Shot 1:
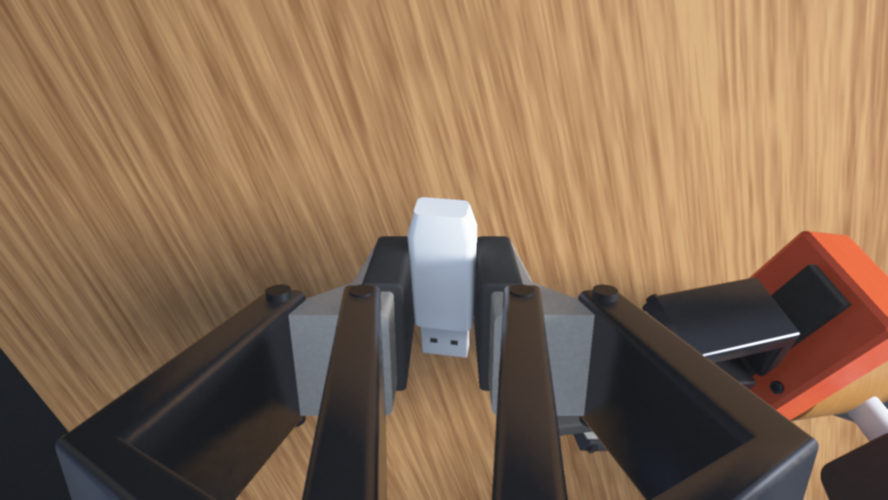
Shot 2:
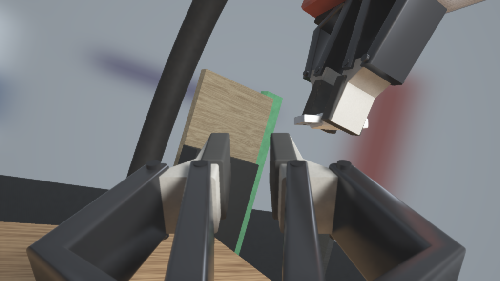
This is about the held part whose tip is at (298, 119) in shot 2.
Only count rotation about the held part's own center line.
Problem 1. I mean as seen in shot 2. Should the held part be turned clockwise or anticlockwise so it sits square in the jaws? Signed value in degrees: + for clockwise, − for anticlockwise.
9
